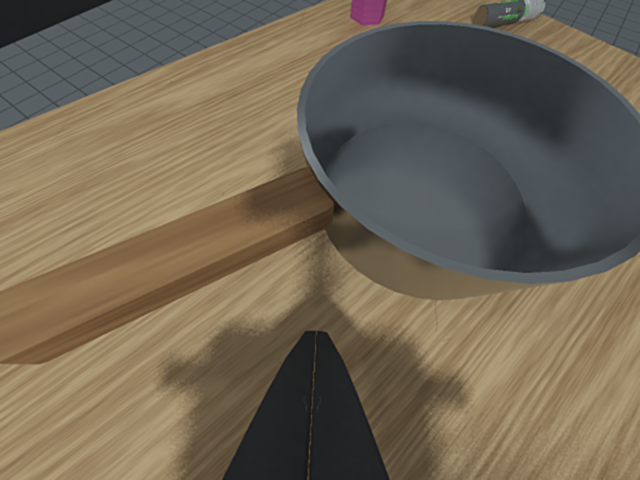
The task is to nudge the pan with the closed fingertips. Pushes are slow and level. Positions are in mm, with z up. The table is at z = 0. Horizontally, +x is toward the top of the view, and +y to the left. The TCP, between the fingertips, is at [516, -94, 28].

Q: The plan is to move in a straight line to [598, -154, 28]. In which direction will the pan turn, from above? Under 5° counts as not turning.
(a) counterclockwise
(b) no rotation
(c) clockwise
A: b

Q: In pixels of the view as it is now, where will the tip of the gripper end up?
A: [428, 175]

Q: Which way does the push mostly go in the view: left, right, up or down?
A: up

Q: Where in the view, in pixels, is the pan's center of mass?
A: [425, 177]

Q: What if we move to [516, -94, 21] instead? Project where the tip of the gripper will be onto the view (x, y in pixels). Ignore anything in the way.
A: [315, 337]
